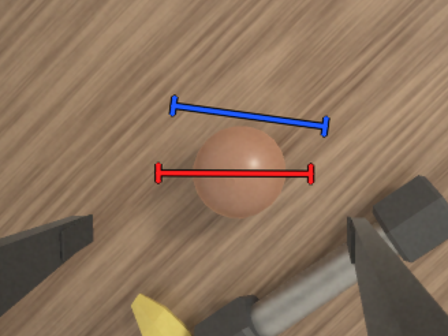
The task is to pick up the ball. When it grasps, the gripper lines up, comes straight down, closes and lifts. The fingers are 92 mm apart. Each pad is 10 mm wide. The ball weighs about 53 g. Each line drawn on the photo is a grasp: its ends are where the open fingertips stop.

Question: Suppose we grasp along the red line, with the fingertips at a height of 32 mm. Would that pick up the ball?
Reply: Yes.
